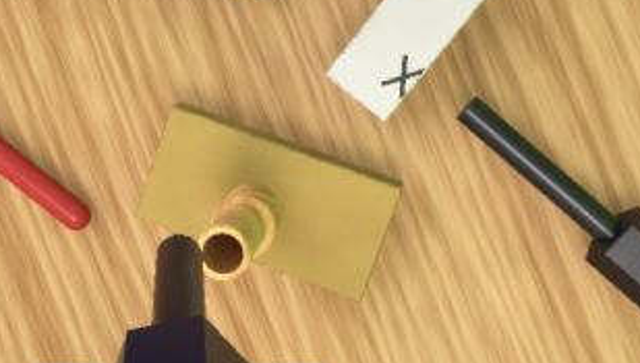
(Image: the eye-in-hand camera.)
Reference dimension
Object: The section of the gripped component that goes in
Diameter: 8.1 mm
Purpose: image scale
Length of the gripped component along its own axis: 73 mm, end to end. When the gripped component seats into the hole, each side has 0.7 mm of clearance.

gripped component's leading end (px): (179, 256)
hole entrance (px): (222, 253)
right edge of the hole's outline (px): (243, 254)
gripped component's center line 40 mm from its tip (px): (179, 352)
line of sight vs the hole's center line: 15°
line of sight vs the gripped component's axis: 19°
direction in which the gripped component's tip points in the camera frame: [0.00, -0.18, 0.98]
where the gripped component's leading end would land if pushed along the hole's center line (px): (224, 208)
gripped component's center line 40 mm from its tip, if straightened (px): (121, 318)
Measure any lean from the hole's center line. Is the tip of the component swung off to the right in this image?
No.
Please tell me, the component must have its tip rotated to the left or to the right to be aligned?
To the right.
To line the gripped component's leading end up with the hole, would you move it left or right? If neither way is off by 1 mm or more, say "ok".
ok
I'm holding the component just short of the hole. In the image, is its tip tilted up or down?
Up
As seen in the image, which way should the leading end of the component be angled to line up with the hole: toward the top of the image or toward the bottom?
bottom
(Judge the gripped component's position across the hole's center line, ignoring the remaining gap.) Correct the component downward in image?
Yes
